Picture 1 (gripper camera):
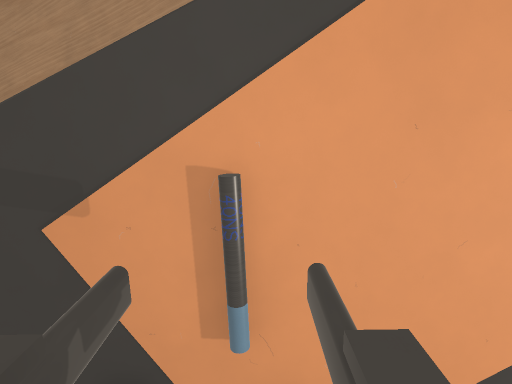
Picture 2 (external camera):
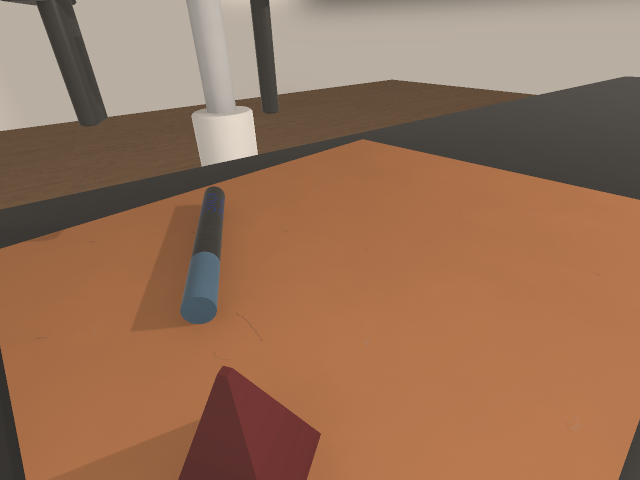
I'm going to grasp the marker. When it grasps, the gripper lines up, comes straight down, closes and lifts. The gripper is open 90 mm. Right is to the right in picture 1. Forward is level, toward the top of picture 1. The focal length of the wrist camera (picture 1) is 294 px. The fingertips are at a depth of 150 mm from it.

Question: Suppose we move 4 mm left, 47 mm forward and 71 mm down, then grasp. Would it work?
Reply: Yes.

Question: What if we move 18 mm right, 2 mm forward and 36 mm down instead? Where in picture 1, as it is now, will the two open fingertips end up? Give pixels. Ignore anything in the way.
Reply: (182, 253) and (326, 251)

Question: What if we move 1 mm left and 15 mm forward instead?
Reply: (126, 259) and (306, 256)

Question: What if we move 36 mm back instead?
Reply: (136, 346) and (304, 344)

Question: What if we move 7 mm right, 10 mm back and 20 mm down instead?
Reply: (158, 283) and (312, 281)
